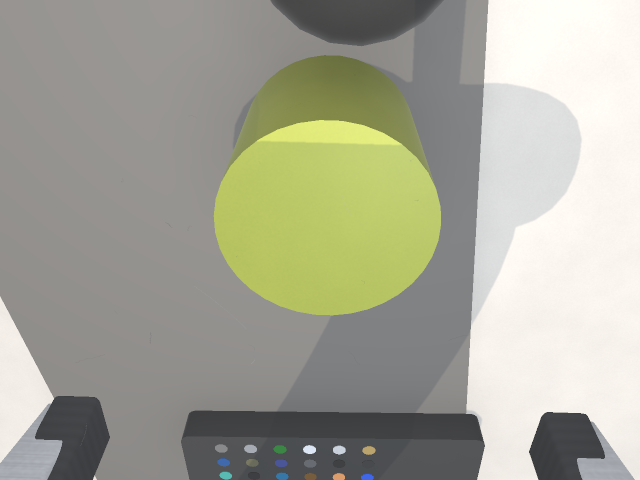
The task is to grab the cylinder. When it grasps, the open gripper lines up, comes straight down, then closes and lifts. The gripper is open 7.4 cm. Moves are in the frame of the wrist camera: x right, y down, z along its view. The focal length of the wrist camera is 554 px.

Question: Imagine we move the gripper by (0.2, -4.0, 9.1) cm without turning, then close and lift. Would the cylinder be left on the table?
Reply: No

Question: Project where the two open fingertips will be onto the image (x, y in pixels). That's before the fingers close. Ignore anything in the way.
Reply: (216, 212) and (436, 219)

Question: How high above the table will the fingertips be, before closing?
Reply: 4.7 cm

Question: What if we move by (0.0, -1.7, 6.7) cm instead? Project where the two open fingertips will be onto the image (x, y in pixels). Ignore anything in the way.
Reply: (193, 285) and (446, 293)

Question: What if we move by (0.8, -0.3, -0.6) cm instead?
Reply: (140, 409) and (599, 424)

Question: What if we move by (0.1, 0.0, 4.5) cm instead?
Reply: (177, 361) and (470, 371)
